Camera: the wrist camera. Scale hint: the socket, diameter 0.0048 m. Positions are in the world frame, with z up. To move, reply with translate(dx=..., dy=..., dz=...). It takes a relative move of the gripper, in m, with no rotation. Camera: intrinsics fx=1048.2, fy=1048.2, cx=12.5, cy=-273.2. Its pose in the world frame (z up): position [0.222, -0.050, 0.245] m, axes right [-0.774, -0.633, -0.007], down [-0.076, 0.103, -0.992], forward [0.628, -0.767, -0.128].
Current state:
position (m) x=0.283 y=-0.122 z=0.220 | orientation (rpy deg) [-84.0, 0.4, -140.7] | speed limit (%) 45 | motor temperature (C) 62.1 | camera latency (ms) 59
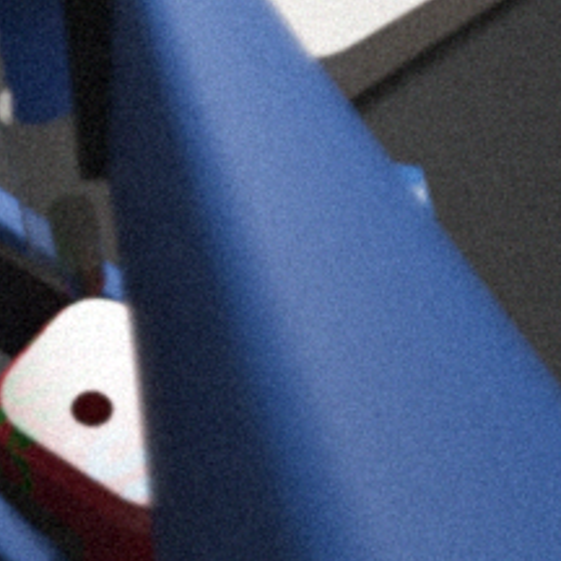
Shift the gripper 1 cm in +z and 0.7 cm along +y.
translate(dx=0.000, dy=0.007, dz=0.010)

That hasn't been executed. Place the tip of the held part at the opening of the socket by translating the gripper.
translate(dx=0.003, dy=-0.005, dz=-0.018)
